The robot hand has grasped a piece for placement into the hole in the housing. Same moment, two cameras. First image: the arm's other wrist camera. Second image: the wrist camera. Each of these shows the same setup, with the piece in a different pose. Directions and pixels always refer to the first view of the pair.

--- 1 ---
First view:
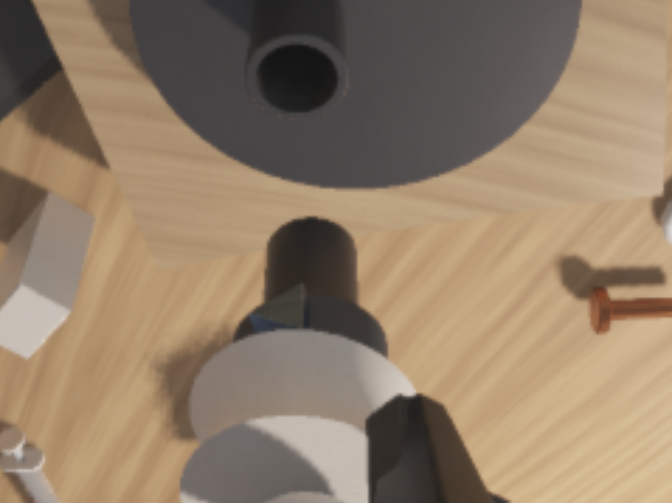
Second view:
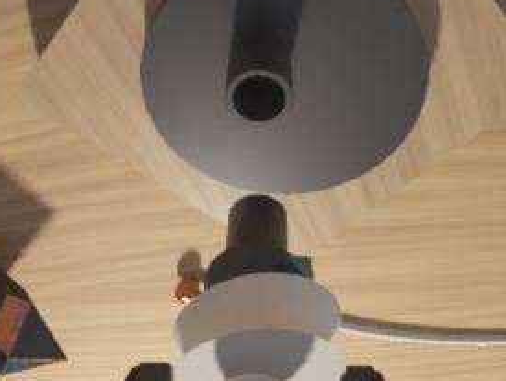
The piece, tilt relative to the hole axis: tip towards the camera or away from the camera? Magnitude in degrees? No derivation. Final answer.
0°
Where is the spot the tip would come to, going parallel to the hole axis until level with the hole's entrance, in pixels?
(313, 87)
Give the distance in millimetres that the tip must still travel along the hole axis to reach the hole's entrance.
51 mm

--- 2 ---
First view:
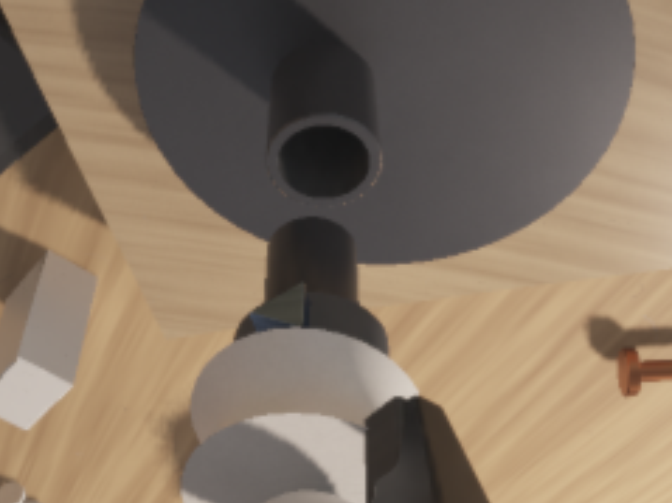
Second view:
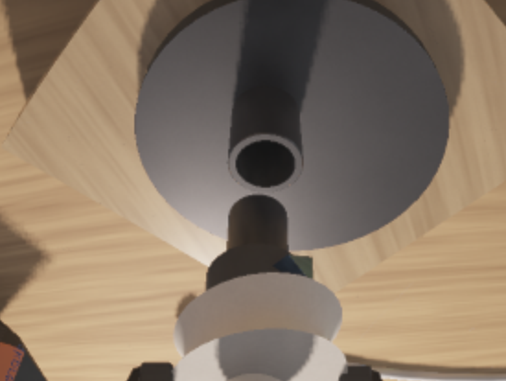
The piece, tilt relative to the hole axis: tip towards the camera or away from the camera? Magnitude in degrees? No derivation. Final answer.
0°
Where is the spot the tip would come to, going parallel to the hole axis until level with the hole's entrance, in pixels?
(312, 166)
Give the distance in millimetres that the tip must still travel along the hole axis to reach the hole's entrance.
23 mm

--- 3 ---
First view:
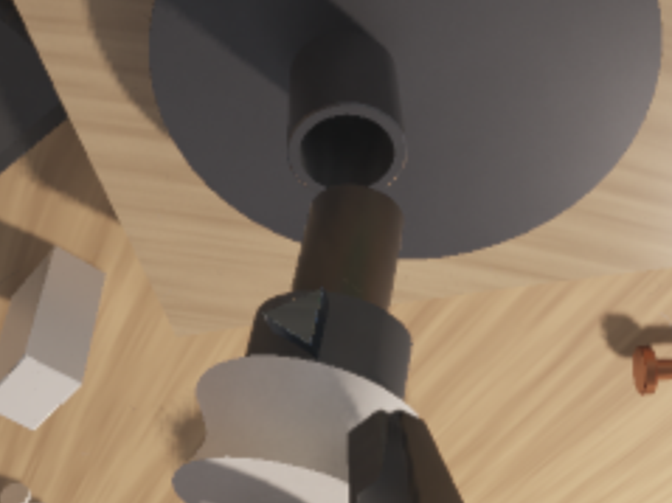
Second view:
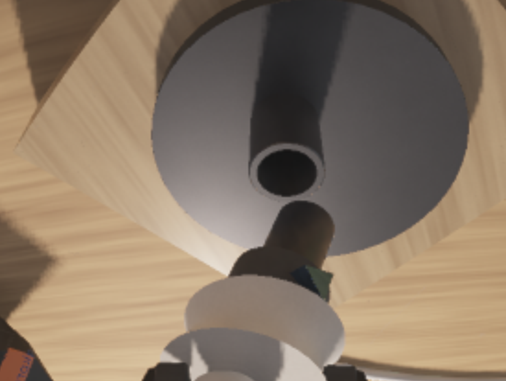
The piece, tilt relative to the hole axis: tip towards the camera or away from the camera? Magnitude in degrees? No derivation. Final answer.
towards, 14°
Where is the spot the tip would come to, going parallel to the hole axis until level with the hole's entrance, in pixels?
(353, 132)
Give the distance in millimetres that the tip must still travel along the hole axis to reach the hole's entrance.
22 mm

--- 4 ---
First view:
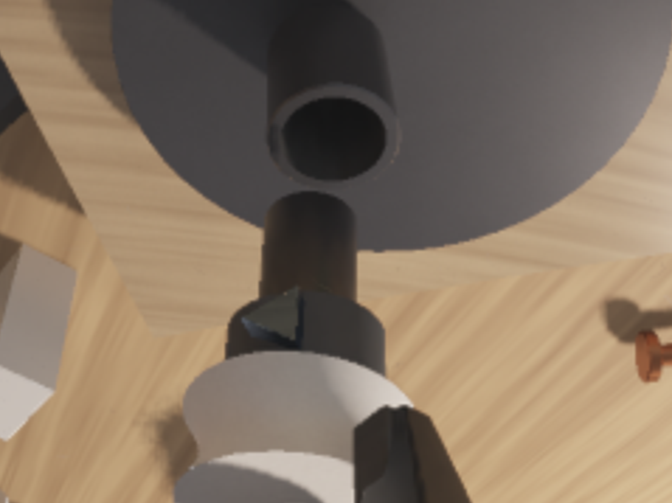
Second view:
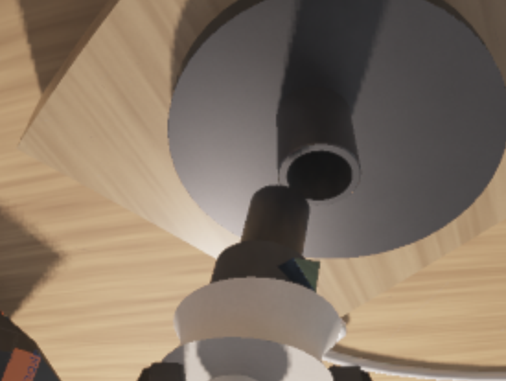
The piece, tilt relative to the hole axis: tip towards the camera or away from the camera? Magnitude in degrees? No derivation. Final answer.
towards, 9°
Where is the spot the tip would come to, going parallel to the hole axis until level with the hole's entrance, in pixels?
(309, 186)
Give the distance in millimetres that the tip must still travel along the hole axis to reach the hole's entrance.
9 mm
